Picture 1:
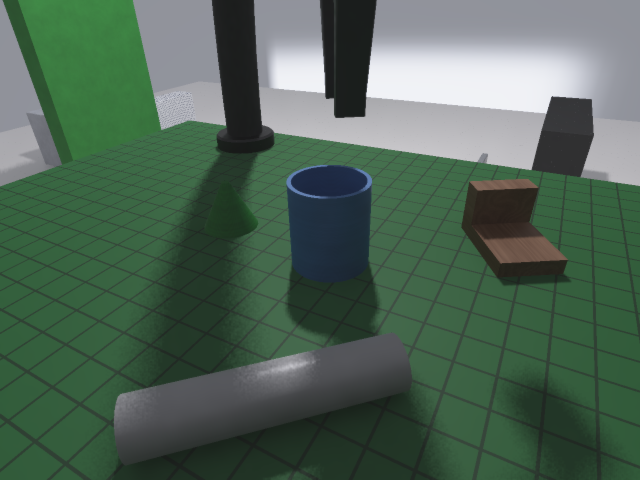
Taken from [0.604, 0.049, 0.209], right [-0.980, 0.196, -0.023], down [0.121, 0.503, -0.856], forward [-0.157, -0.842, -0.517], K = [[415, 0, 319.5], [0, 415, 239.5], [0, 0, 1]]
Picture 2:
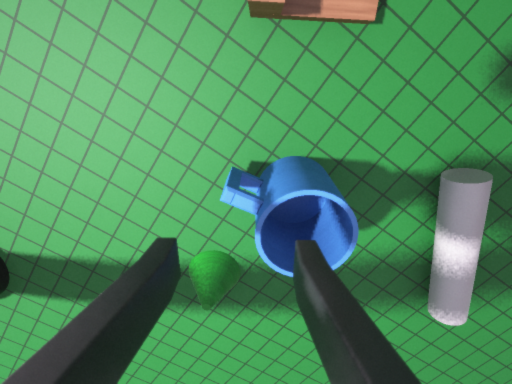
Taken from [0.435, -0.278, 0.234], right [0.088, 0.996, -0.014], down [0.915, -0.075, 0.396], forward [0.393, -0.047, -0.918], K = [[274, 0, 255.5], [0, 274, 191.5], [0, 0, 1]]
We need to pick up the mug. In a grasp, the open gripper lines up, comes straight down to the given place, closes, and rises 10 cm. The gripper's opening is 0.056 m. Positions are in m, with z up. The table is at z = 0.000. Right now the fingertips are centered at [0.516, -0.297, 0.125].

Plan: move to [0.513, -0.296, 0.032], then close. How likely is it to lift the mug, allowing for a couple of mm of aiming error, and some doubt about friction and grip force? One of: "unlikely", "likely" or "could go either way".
unlikely
